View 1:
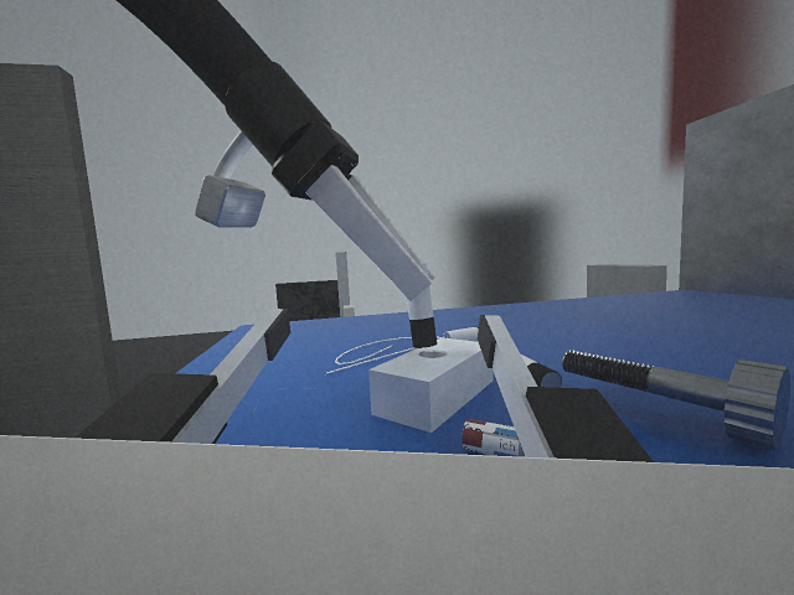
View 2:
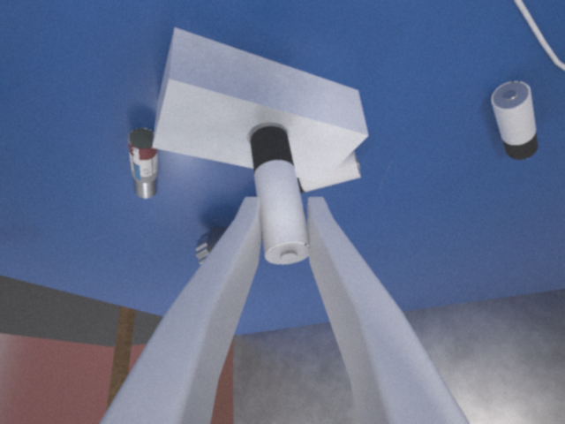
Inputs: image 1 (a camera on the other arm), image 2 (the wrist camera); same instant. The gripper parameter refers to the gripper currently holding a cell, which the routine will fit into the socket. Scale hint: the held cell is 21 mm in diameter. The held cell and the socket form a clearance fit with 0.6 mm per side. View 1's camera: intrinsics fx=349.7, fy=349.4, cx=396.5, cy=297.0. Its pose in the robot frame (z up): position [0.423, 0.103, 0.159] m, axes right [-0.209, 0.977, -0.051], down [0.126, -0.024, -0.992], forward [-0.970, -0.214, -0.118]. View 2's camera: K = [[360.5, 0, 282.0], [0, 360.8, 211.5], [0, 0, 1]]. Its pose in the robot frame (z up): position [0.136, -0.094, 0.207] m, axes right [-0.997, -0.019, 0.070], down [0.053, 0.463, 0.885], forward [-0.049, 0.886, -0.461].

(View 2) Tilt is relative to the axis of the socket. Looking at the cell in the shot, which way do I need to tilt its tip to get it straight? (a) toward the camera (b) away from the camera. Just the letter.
a

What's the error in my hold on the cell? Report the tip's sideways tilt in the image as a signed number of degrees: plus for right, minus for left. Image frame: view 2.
-4°

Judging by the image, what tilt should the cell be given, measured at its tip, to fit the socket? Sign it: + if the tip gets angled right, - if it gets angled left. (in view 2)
4°

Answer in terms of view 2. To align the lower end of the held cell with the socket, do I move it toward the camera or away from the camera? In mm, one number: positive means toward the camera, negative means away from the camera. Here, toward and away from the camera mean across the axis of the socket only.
-6.5

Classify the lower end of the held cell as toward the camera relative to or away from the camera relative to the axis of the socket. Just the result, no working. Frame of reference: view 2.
Toward
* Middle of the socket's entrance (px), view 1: (433, 353)
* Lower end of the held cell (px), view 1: (425, 345)
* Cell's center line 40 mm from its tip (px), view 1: (419, 299)
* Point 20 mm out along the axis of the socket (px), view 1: (432, 330)
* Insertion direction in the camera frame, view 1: [0.05, 0.99, 0.12]
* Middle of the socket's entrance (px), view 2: (268, 137)
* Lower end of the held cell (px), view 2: (269, 139)
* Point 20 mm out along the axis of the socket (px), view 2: (270, 166)
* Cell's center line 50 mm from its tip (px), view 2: (282, 216)
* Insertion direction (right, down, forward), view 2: [-0.07, -0.88, 0.46]
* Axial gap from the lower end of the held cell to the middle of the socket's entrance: 7.1 mm
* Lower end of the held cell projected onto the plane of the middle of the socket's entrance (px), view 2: (268, 129)
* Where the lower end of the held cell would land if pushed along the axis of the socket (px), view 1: (425, 353)

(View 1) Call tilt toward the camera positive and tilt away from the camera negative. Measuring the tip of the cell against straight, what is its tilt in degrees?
+5°
